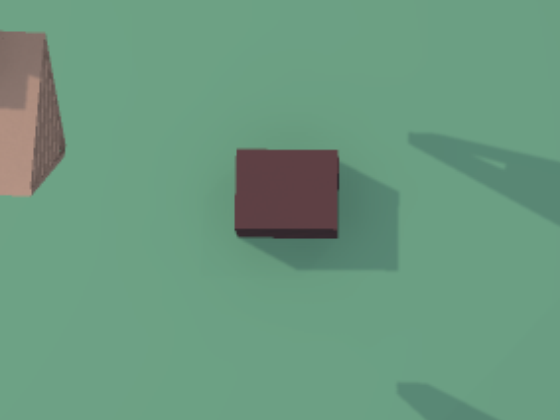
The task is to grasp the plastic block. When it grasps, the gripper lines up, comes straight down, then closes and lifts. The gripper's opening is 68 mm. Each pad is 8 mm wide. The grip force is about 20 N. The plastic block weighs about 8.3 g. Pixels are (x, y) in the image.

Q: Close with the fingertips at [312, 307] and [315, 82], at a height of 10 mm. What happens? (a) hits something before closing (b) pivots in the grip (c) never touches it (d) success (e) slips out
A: d
